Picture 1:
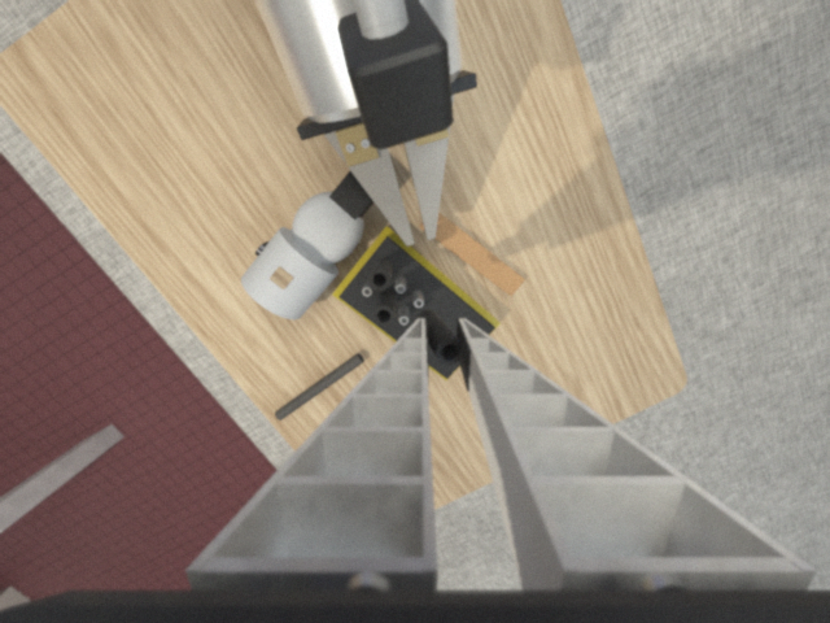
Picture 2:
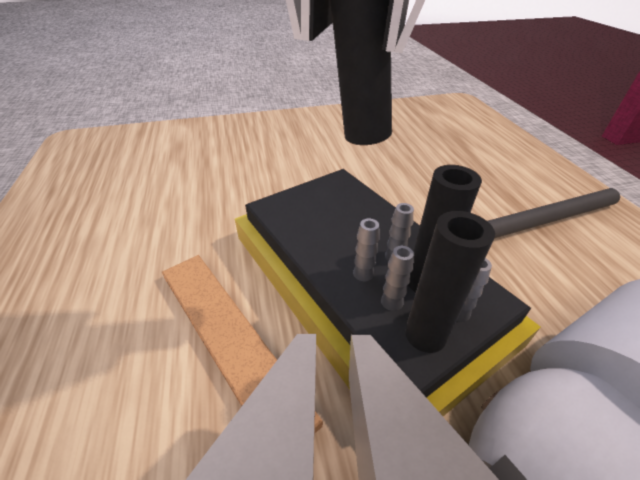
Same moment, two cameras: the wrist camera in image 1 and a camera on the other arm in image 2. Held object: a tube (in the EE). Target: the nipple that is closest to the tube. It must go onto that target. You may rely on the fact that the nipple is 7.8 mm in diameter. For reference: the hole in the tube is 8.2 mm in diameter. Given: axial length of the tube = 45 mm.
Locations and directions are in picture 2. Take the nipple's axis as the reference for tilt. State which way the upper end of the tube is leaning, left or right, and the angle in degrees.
Left, 9 degrees

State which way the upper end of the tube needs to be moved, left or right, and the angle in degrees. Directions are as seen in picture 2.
Right, 9 degrees

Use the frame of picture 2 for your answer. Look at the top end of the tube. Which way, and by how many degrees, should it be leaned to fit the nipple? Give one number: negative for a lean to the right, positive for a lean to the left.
-9°

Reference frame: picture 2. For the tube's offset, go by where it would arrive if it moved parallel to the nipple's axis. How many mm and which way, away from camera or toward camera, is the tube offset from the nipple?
2.2 mm away from the camera.

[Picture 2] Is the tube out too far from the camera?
Yes

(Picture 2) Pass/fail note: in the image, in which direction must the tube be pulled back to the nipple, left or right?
Right

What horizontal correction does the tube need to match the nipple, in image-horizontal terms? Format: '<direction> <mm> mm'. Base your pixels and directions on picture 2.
right 3.5 mm

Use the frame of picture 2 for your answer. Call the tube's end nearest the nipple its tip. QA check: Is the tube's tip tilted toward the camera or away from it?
The tip is tilted 2° toward the camera.
